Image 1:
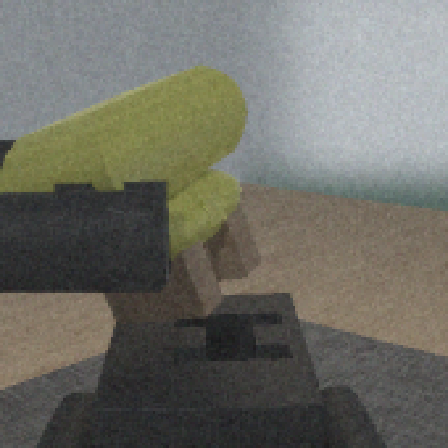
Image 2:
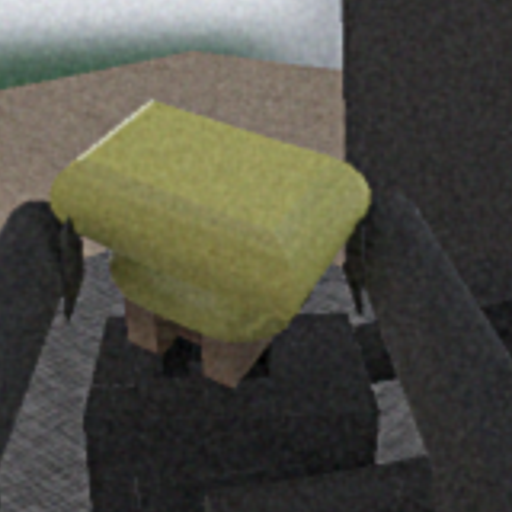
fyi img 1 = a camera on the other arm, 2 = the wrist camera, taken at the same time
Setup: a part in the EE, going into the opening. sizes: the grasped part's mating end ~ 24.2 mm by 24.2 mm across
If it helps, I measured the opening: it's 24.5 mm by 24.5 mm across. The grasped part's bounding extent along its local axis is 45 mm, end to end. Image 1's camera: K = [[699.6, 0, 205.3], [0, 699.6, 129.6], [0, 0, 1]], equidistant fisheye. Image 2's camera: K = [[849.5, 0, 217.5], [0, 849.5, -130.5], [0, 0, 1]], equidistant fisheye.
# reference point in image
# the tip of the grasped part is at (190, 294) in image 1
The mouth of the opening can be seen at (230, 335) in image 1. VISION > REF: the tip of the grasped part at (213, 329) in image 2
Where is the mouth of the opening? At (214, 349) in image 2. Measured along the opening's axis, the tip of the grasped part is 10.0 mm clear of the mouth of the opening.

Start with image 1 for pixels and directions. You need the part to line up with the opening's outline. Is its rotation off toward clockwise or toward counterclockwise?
It's off toward clockwise.

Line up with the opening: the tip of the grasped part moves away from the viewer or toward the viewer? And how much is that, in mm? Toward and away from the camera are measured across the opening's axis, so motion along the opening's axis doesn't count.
0.3 mm toward

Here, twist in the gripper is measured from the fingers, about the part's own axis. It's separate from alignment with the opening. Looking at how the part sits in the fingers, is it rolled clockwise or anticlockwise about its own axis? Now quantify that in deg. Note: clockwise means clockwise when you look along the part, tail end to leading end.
32° clockwise

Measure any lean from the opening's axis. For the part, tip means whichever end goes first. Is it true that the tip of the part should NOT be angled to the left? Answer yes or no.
no

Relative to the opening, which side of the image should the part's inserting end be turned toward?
Left

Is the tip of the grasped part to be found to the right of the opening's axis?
no
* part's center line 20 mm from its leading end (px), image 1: (156, 210)
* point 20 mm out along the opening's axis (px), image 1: (228, 250)
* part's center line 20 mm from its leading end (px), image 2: (210, 261)
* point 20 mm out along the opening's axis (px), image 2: (213, 269)
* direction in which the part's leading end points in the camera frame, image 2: [0.02, 0.95, 0.30]
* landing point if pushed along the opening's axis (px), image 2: (213, 369)
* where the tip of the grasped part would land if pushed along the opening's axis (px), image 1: (192, 336)
